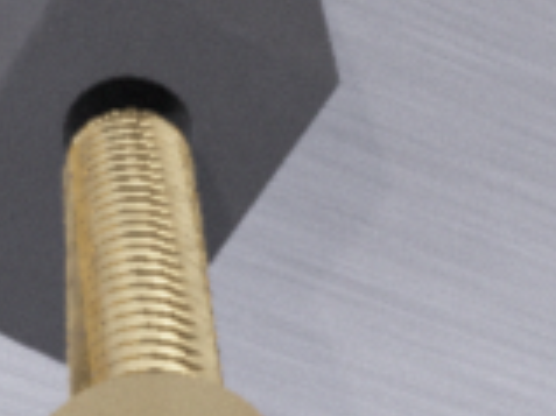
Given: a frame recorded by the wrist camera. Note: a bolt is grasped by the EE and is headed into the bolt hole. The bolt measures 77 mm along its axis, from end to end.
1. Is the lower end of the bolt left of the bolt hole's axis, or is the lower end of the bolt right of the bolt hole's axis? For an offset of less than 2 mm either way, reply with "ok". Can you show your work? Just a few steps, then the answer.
Leading end at (128,164), bolt hole at (128,135)
Gap along the axis ≈ 10.2 mm
Pushed straight in, it lands at (128,126)
Its miss has a component of 0.0 px right
Scale that way ≈ 7.74 px/mm
Offset = 0.0 / 7.74 = 0.0 mm
=> ok
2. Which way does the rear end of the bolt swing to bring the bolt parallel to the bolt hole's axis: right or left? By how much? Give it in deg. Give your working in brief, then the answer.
Leading end at (128,164)
50 mm back along its center line: (147,403)
If it were straight, that would be at (128,403)
The difference has a component of 19.0 px right
At about 10.02 px/mm, that's 19.0 / 10.02 = 1.9 mm
Its rear end leans asin(1.9 / 50) = 2° that way, so its leading end points left
=> left, 2°
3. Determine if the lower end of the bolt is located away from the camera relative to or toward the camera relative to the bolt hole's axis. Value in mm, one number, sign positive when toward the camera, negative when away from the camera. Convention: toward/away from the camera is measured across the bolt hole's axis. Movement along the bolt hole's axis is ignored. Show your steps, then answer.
Leading end at (128,164), bolt hole at (128,135)
Gap along the axis ≈ 10.2 mm
Pushed straight in, it lands at (128,126)
Its miss has a component of 8.5 px toward the camera
Scale that way ≈ 6.87 px/mm
Offset = 8.5 / 6.87 = 1.2 mm
=> 1.2
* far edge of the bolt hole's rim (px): (128,192)
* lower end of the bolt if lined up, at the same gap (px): (128,173)
